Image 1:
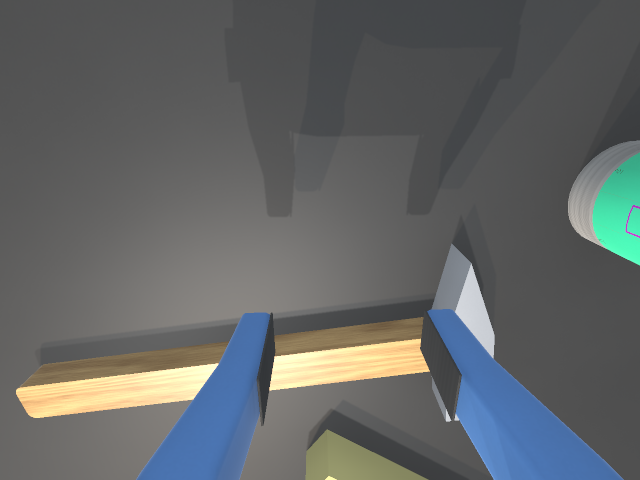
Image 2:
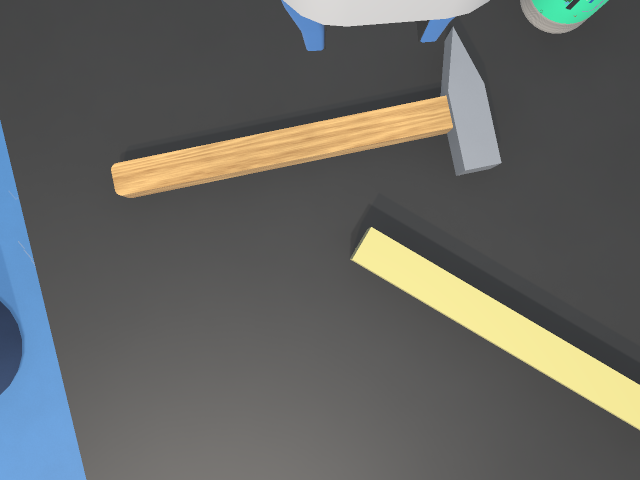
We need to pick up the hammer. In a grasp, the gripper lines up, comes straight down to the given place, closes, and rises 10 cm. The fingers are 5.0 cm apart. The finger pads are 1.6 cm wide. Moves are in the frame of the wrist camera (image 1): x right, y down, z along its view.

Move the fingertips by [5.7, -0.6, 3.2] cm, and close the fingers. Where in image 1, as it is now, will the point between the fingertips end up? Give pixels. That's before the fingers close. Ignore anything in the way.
[474, 296]

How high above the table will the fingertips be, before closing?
1.9 cm

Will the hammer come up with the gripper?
Yes.
